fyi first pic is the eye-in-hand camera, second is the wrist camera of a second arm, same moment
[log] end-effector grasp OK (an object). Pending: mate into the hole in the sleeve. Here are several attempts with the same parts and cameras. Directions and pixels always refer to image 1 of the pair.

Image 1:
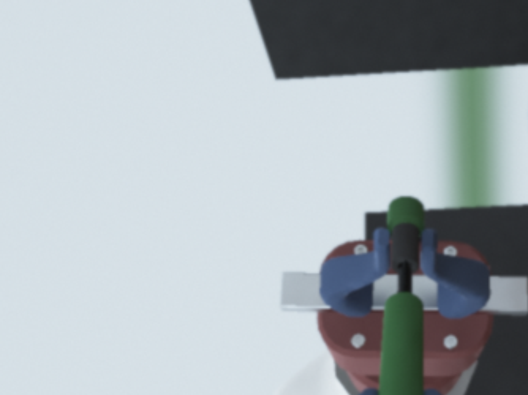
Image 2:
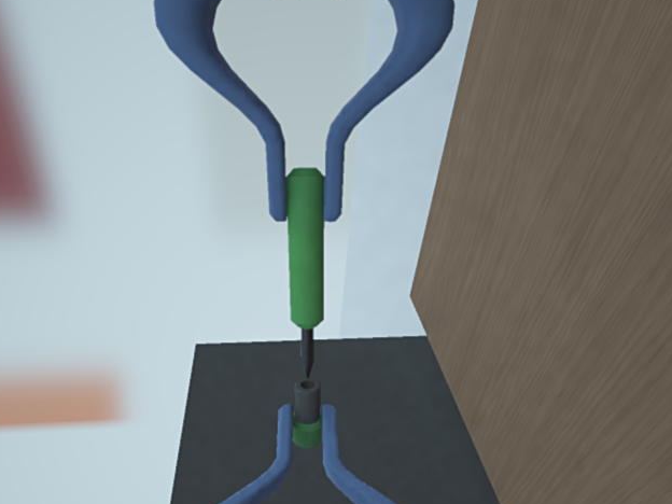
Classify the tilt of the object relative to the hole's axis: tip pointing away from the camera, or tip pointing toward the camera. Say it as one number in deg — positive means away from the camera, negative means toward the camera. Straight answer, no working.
12
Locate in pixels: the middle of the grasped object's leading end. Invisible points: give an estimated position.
(405, 260)
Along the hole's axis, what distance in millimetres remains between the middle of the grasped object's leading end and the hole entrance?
0.2 mm

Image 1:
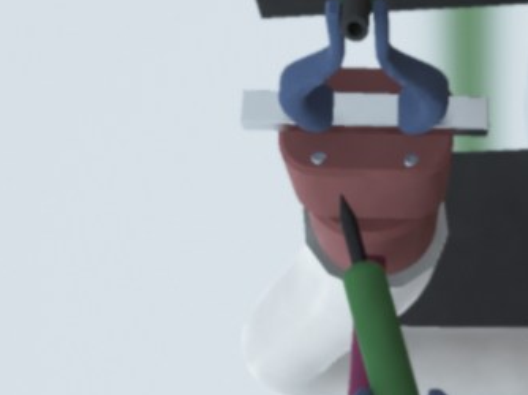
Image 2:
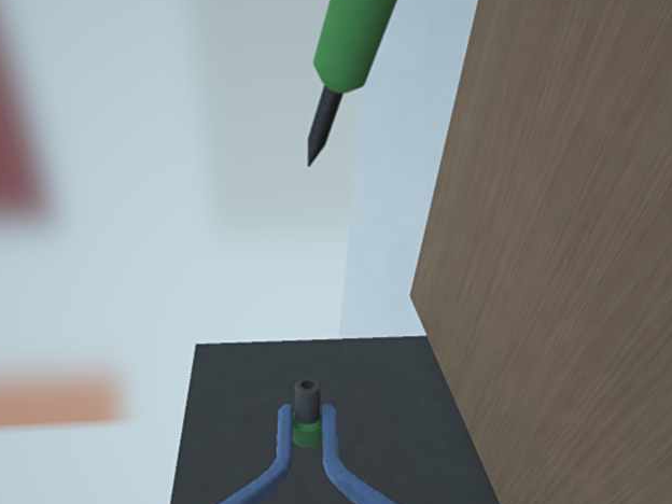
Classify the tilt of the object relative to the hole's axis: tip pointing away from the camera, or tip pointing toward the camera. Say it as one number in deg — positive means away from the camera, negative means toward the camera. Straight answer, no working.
-22
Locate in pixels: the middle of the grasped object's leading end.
(341, 194)
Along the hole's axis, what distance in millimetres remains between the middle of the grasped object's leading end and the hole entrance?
62.4 mm

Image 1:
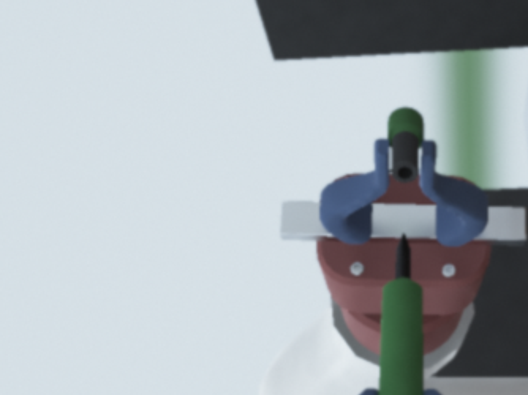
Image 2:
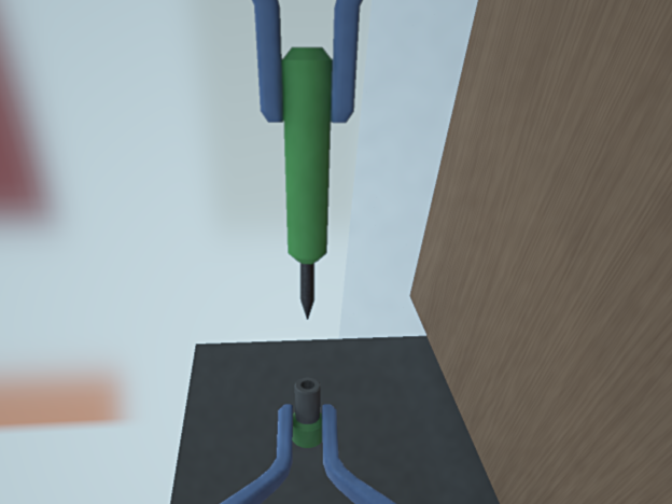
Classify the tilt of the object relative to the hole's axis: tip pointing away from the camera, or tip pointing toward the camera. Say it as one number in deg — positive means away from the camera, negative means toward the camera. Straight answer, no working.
0
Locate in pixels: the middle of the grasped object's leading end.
(403, 233)
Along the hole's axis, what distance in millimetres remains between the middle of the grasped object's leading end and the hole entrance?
23.2 mm
